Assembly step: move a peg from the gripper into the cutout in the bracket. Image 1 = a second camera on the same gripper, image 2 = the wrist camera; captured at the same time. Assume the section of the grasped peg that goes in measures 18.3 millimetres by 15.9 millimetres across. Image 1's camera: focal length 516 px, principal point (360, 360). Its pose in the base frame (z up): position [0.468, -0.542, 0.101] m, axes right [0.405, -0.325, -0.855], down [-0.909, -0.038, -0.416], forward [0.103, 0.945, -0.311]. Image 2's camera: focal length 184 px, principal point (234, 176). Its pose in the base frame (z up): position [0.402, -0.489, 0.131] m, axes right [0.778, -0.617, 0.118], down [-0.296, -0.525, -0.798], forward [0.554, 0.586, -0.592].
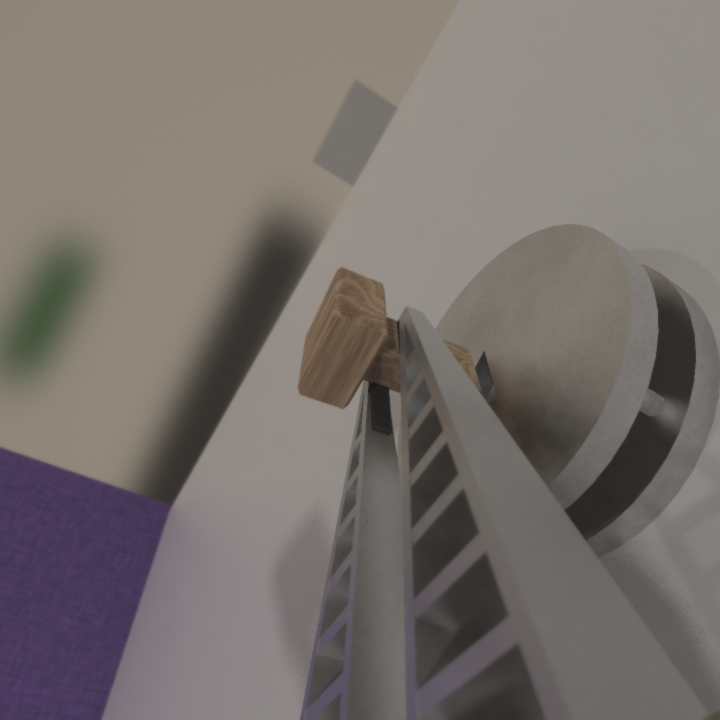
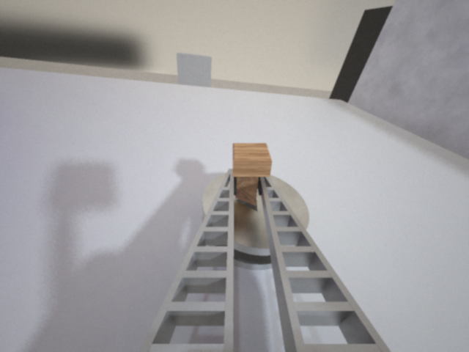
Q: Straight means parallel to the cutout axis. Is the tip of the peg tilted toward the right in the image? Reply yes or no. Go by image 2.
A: yes

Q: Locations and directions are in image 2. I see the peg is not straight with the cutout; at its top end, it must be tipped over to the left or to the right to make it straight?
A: It must be tipped to the right.

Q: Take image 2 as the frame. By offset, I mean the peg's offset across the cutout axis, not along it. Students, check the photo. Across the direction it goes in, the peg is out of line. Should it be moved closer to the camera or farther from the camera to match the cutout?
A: Closer

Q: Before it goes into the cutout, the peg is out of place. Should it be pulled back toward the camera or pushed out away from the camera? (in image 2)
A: Pulled back
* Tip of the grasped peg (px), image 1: (464, 383)
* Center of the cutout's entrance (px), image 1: (476, 387)
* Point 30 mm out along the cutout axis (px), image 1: (383, 339)
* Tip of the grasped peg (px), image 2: (248, 197)
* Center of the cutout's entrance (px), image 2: (249, 201)
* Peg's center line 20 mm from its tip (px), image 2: (249, 178)
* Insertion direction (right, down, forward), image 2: [-0.12, 0.80, 0.59]
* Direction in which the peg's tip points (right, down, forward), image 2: [0.00, 0.81, 0.59]
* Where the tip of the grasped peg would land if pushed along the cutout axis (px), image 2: (247, 199)
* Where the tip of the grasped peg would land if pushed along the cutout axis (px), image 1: (471, 386)
